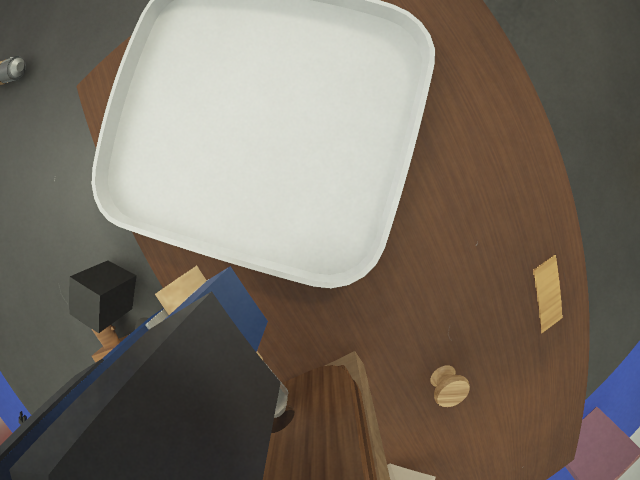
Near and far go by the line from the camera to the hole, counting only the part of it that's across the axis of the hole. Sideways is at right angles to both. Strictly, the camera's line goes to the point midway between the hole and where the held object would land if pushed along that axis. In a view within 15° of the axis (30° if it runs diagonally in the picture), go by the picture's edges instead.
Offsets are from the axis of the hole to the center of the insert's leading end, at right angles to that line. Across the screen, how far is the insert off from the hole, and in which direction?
2 mm to the right
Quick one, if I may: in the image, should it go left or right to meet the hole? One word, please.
left
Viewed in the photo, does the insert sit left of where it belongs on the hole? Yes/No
No
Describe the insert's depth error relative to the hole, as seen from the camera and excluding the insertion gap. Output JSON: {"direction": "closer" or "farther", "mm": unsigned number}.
{"direction": "farther", "mm": 4}
